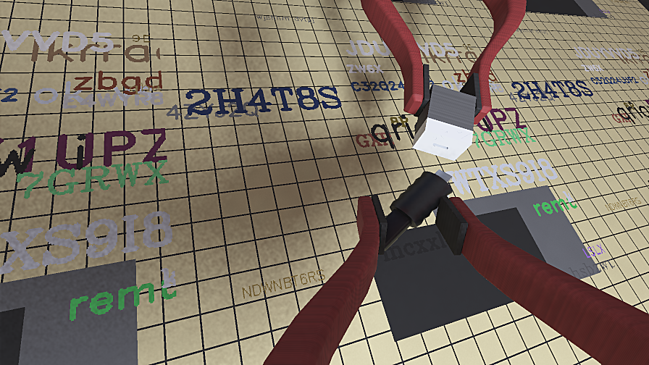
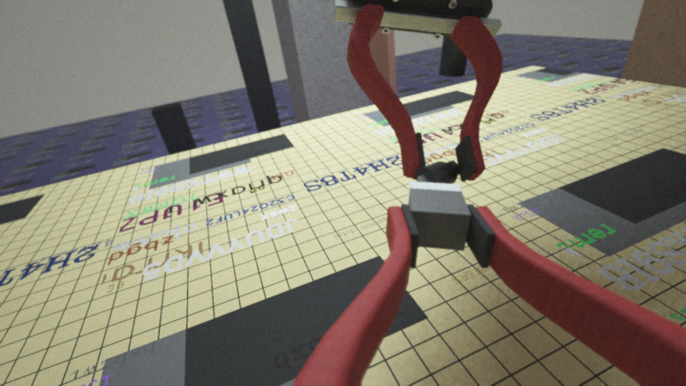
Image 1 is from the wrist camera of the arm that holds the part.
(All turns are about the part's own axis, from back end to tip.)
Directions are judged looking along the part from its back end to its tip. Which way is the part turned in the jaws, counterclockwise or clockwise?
Counterclockwise
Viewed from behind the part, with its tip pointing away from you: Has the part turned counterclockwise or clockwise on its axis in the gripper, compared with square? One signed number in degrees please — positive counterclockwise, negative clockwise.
25
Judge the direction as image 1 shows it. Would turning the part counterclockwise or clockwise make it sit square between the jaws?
Clockwise
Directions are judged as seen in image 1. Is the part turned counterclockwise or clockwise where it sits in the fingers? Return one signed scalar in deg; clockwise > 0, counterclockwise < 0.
-25
